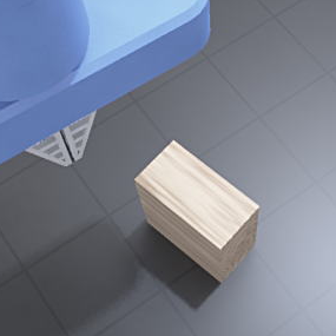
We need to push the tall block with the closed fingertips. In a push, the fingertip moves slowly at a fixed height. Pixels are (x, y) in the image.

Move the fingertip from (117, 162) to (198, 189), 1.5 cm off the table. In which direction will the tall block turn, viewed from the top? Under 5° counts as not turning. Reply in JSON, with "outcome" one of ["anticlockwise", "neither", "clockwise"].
{"outcome": "clockwise"}
